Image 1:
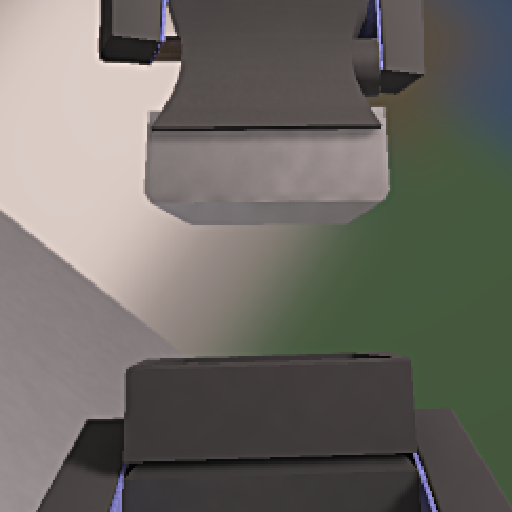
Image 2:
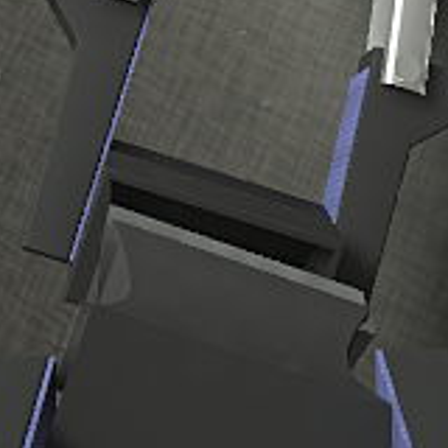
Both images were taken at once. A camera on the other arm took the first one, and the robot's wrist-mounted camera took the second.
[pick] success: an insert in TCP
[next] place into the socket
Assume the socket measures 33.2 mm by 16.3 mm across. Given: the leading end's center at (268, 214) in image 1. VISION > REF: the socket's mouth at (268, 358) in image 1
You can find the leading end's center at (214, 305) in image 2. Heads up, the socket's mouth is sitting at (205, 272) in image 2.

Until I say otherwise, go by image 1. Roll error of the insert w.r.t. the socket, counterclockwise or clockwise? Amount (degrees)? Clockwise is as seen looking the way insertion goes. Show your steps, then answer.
Across its leading end, its midline runs from (162, 215) to (374, 212)
Matched to the socket, that would run from (161, 214) to (374, 213)
So it's rolled about 1° clockwise
Answer: clockwise, 1 degree

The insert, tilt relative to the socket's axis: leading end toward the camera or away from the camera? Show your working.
Leading end at (268, 214)
30 mm back along its center line: (267, 20)
If it were straight, that would be at (263, 13)
The difference has a component of 6.5 px away from the camera
At about 2.09 px/mm, that's 6.5 / 2.09 = 3.1 mm
Its rear end leans asin(3.1 / 30) = 6° that way, so its leading end points toward the camera
Answer: toward

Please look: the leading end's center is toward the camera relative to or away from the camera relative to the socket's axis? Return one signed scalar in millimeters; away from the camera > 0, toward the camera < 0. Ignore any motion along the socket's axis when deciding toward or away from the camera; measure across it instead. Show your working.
Image 1: leading end at (268, 214), socket at (268, 358)
Image 2: leading end at (214, 305), socket at (205, 272)
Let g be the gap along the axis, d the offset away from image 1's camera, and s the offset to the right in image 1
s ≈ 0.3 mm
In image 1 it looks 19.0 mm out along the axis: 1.0 g + 0.04 d = 19.0
In image 2 it looks 3.9 mm out along the axis: 0.29 g + 0.85 d - 0.44 s = 3.9
Solving: g = 19.1 mm, d = -1.8 mm
Answer: -1.8
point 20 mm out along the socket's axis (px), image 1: (265, 208)
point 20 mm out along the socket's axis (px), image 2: (213, 322)
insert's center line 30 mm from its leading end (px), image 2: (216, 436)
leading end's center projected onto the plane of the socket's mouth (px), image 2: (207, 259)
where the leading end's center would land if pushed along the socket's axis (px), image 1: (271, 358)

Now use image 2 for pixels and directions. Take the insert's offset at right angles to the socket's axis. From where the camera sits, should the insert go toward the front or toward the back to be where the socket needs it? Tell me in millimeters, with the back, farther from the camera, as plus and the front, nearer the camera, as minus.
+1.7 mm

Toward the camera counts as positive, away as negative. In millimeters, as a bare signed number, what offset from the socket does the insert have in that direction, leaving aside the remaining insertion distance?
1.7
